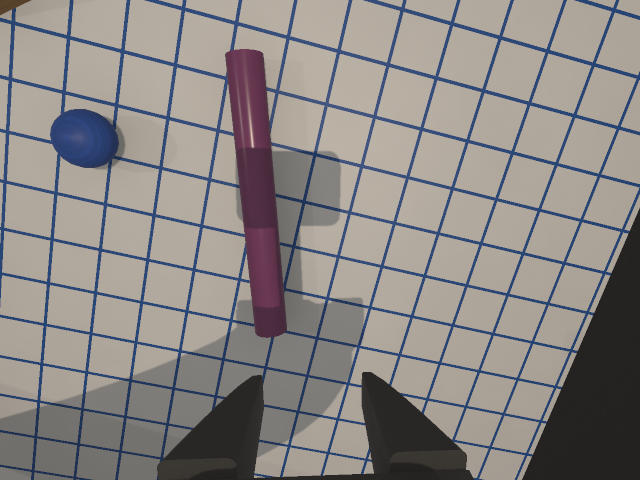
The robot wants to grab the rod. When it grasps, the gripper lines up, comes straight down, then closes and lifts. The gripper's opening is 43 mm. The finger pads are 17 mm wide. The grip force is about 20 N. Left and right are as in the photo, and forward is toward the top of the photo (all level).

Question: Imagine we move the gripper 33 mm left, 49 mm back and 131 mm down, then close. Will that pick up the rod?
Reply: No.

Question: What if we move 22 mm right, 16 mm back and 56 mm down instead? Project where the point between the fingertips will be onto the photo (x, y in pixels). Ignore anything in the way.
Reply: (348, 354)

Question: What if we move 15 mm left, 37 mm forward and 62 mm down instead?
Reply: (284, 267)

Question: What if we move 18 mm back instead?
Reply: (312, 426)

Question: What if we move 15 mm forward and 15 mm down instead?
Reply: (312, 340)

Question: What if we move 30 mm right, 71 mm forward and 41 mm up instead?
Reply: (417, 258)

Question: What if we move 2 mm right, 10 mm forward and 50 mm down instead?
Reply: (315, 319)

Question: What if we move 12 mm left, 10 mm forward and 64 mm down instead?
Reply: (290, 309)

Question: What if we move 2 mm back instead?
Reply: (312, 393)
